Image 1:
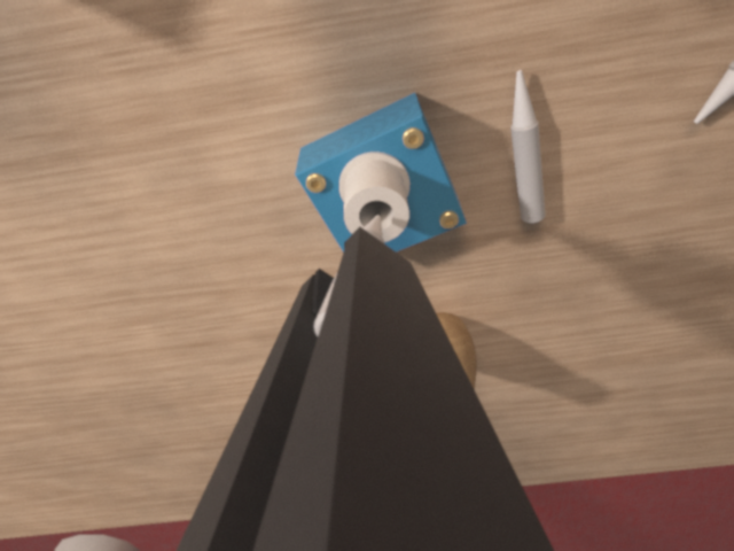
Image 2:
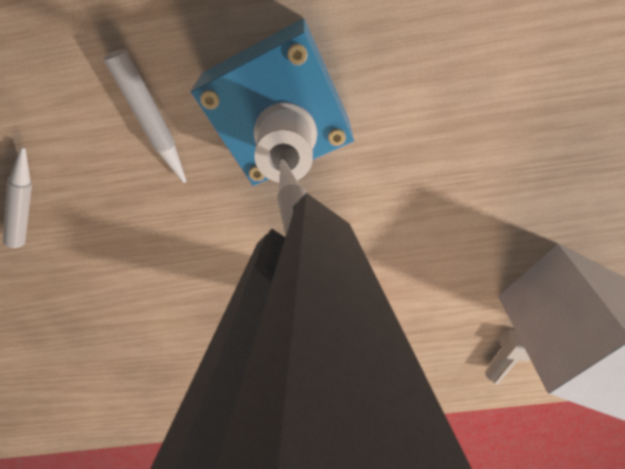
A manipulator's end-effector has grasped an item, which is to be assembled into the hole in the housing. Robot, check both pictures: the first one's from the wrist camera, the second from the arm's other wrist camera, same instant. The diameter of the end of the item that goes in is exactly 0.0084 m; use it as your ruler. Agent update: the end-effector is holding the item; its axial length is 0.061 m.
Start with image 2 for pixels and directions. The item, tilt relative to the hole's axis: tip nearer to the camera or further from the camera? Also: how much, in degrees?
Nearer, 7°
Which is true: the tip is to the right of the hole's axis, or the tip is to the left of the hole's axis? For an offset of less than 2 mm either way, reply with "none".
none
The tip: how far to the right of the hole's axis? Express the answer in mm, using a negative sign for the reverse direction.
-0.4
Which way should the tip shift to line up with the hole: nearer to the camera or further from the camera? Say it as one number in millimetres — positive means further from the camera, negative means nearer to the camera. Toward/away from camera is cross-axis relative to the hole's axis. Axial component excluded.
-0.5
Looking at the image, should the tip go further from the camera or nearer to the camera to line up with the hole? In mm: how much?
Nearer, 0.5 mm
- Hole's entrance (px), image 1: (376, 216)
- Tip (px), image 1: (378, 217)
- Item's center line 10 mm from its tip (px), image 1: (373, 230)
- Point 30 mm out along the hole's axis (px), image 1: (380, 273)
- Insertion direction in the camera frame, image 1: [-0.02, -0.61, 0.79]
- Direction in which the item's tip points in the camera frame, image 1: [0.16, -0.49, 0.86]
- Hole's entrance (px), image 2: (283, 157)
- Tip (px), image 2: (282, 161)
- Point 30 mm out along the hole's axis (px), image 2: (280, 204)
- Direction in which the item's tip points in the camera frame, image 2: [-0.20, -0.70, 0.69]
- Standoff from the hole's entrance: 1.9 mm
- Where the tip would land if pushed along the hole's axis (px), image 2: (282, 159)
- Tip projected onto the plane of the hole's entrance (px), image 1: (377, 214)
